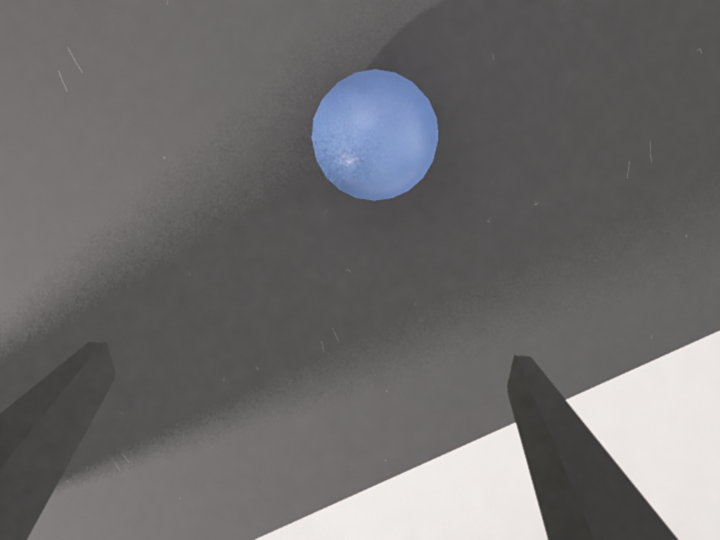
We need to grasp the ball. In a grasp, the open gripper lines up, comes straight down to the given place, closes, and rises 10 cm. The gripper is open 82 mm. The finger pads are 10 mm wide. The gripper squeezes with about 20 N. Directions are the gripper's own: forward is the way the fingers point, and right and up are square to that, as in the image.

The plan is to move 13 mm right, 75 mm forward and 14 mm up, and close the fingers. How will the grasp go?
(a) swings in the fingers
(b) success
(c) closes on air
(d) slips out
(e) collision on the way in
d

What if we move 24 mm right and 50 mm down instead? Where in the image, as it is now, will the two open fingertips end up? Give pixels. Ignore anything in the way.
[249, 512] and [570, 522]

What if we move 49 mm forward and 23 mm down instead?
[196, 309] and [461, 317]
